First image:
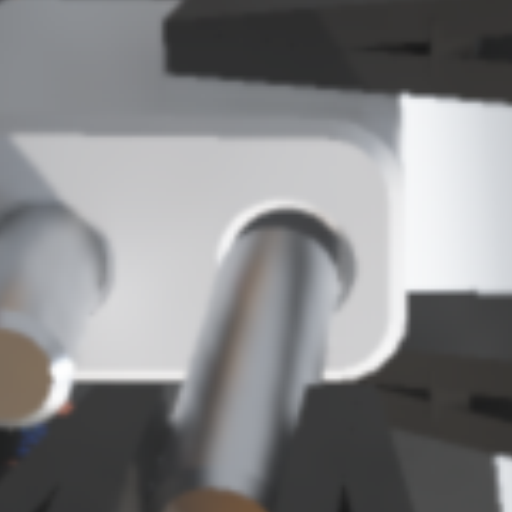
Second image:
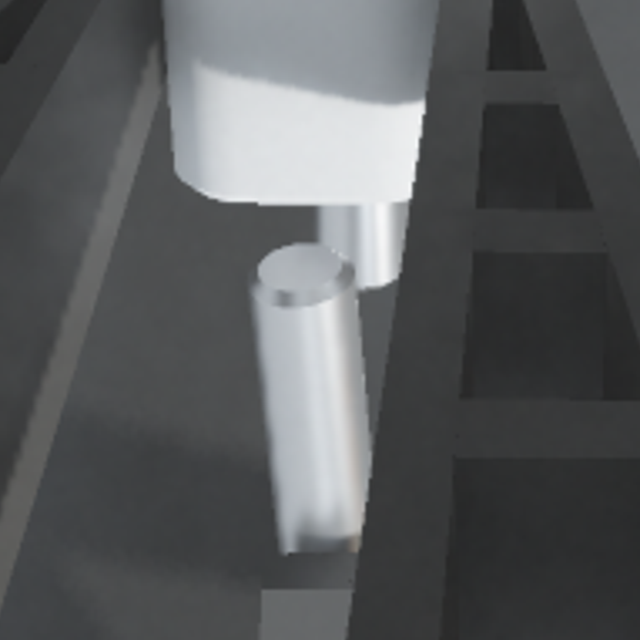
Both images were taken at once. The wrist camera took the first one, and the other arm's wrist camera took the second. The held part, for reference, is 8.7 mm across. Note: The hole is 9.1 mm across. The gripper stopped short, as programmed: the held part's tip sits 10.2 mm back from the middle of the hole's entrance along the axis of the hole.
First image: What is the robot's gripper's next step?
Tilt the held part's rear end 2.8 deg to the right and 2.7 deg toward the viewer, pivoting on its tip. Move the held part 0.5 mm to the right and 2.8 mm away from the viewer. Then slide it straight in.
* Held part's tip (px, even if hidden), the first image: (279, 279)
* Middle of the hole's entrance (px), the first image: (287, 266)
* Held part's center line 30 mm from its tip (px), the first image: (232, 473)
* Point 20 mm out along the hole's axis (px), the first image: (277, 368)
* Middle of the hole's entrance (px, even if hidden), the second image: (330, 155)
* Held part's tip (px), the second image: (300, 266)
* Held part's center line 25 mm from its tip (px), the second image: (325, 508)
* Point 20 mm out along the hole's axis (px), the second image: (338, 371)
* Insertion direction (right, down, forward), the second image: [0.03, -0.93, -0.36]
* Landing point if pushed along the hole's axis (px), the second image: (295, 154)
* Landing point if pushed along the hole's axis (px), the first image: (284, 231)
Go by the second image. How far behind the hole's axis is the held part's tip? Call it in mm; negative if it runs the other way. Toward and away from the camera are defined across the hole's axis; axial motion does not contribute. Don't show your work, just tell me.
0.6
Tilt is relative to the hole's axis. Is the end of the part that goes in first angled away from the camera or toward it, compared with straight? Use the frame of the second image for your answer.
toward
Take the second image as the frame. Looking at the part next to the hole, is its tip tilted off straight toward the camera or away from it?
Its tip is tilted off toward the camera.
